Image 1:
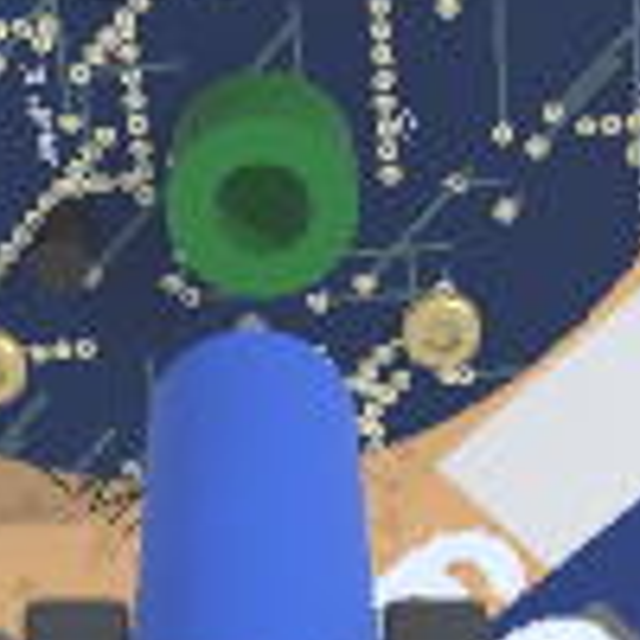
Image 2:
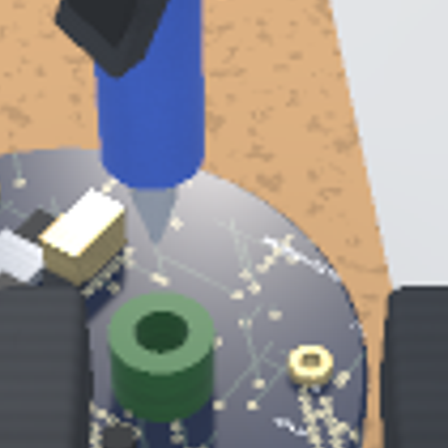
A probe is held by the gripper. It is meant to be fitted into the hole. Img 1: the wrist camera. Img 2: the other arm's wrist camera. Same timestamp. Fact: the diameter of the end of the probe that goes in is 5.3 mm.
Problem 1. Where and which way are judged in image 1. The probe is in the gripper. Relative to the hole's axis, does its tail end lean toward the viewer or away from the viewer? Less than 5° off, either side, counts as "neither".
neither
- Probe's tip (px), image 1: [251, 318]
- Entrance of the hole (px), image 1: [262, 209]
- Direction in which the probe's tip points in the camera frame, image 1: [-0.01, -0.51, 0.86]
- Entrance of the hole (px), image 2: [161, 331]
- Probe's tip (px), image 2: [156, 242]
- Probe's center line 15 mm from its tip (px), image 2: [152, 150]
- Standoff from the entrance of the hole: 17.2 mm
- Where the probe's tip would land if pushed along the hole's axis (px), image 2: [159, 336]
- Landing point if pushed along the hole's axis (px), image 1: [252, 213]

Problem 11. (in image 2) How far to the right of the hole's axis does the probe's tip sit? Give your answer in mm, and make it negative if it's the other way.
-0.2
